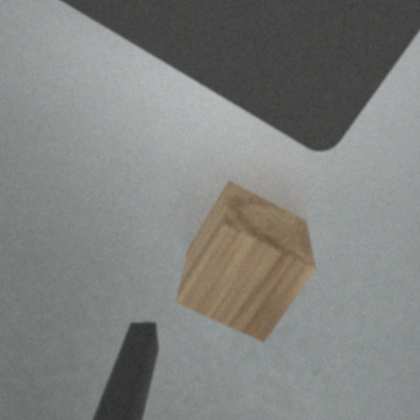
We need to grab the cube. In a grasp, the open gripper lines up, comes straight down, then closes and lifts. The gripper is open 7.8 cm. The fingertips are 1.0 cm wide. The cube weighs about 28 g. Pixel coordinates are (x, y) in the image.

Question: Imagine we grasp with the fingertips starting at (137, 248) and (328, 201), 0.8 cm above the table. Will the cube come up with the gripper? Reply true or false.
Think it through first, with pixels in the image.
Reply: Way in: clear.
The fingers overlap it by 2.8 cm from their tips.
They meet a corner or a slope.
That's too steep for friction to hold.
Answer: false
